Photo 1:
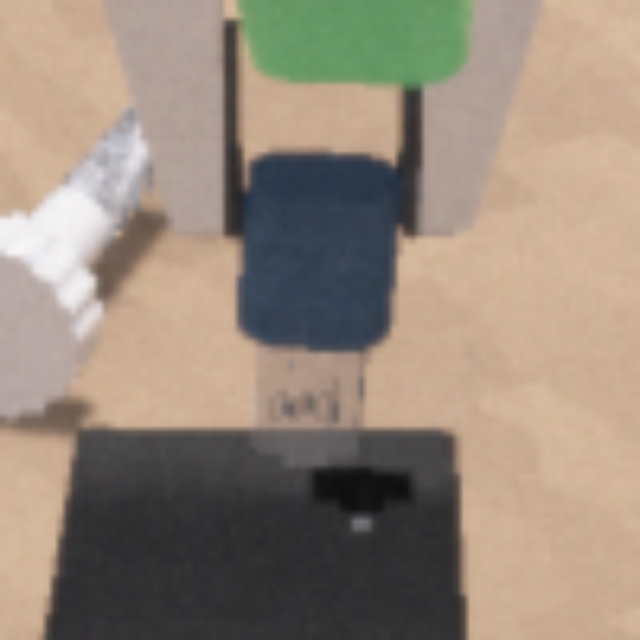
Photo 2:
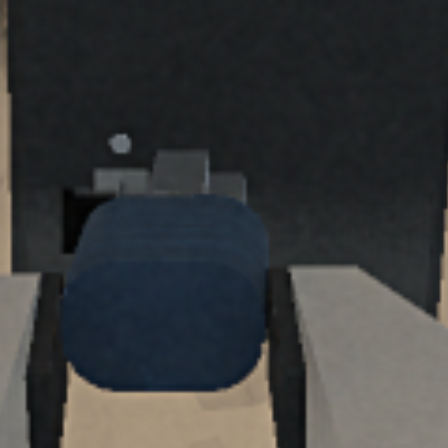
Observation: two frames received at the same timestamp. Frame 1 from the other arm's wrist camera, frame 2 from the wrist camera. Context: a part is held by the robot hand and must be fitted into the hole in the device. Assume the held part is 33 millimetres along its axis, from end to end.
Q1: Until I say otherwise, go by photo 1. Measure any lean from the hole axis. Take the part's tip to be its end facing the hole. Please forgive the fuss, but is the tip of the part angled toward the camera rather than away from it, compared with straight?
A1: No
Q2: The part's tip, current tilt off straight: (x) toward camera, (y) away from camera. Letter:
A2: y
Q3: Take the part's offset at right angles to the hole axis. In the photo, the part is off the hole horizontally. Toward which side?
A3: The left side
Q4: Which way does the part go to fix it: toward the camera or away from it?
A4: Away from the camera, 5.0 mm.
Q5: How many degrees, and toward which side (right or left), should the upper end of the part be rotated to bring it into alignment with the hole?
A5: 4° to the left
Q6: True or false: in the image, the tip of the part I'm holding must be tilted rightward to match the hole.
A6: True
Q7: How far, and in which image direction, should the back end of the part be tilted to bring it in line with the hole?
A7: 4° to the left
